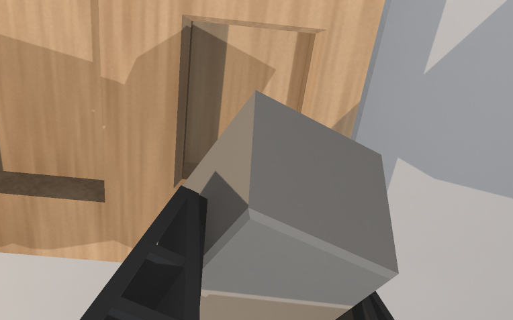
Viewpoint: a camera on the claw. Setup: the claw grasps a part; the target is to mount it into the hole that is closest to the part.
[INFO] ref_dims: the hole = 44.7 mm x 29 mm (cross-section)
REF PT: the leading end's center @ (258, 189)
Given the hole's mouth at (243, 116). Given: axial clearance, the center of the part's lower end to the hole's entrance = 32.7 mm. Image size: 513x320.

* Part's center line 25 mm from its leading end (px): (253, 289)
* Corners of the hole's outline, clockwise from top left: (190, 23), (316, 37), (287, 192), (181, 183)
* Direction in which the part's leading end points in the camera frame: [0.06, -0.73, 0.68]
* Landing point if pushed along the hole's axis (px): (256, 112)
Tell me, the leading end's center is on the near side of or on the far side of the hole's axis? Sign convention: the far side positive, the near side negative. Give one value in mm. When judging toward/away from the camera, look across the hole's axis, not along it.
-1
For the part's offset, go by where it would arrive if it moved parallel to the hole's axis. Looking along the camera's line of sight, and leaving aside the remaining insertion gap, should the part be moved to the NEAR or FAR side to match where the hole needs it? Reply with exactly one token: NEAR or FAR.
FAR
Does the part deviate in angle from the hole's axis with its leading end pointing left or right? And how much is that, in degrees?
Right, 3°
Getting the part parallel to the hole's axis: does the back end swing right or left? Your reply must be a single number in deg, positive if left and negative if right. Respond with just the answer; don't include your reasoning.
-3
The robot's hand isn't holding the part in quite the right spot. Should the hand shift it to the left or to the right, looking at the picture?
It should shift it to the left.
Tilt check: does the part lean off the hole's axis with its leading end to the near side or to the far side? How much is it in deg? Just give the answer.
Near side, 10°
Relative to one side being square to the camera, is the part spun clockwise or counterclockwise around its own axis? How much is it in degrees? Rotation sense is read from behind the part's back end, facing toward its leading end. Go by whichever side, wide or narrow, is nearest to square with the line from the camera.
Clockwise, 30°
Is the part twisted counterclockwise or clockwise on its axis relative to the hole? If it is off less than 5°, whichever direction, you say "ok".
Clockwise
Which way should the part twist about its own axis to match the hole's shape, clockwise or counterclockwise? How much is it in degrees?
Counterclockwise, 25°
